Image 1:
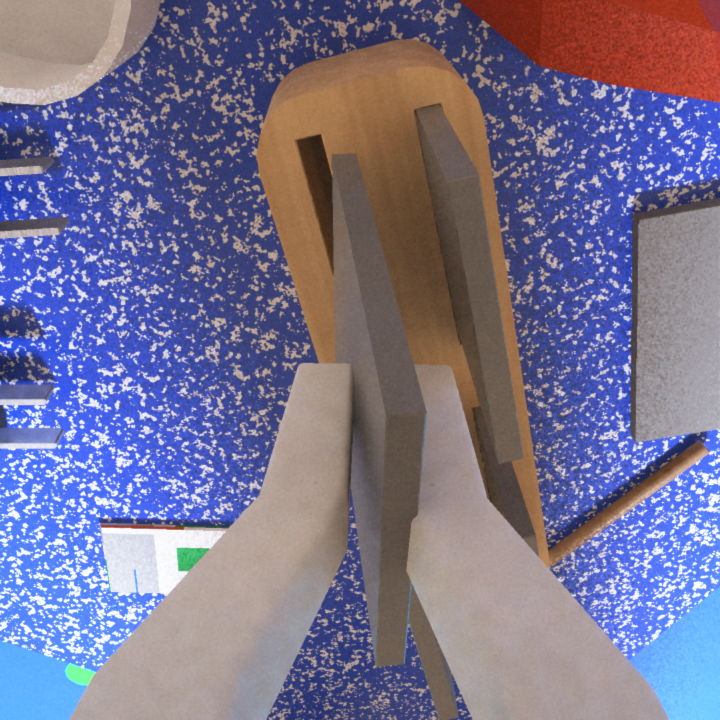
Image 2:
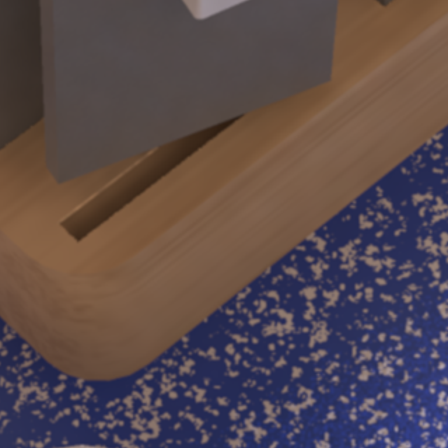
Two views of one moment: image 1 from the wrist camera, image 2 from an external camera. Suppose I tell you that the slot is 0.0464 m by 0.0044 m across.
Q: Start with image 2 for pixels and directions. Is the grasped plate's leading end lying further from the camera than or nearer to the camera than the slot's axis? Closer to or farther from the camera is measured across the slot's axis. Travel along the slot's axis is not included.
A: Further
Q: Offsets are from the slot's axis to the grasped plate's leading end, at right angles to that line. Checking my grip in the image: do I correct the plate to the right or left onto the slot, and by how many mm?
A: Left, 1 mm
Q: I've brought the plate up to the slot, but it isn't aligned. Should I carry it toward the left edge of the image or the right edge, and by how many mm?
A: The left edge, 1 mm
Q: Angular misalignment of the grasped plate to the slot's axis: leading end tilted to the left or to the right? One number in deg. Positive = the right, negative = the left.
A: -5
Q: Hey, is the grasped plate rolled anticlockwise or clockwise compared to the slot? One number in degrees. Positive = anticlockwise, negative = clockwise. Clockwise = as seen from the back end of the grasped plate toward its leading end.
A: -13
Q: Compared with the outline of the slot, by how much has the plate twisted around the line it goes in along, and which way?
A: Clockwise, 13°.
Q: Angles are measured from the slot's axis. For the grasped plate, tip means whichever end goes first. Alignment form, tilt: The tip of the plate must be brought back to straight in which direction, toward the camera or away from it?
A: The tip must be brought back 7° away from the camera.
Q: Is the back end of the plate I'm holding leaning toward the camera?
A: No.
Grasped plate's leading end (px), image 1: (344,273)
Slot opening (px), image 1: (341,260)
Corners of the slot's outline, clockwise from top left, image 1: (296,140), (320,134), (380,361), (359,365)
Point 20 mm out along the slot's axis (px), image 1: (343,309)
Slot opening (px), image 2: (185,141)
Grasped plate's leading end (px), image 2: (191,123)
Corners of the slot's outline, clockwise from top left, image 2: (58,222), (288,47), (308,64), (78,240)
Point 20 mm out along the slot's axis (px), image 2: (178,59)
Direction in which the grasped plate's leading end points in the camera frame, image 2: [-0.06, 0.62, 0.78]
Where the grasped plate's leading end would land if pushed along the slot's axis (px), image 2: (192,136)
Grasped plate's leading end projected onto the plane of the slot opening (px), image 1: (344,266)
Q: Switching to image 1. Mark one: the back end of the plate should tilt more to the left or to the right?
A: left
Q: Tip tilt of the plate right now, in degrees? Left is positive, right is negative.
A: +4°
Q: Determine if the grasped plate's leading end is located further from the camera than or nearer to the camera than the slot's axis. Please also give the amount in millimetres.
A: Further, 1 mm
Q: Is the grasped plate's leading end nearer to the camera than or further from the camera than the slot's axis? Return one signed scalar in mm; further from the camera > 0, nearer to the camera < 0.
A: 1
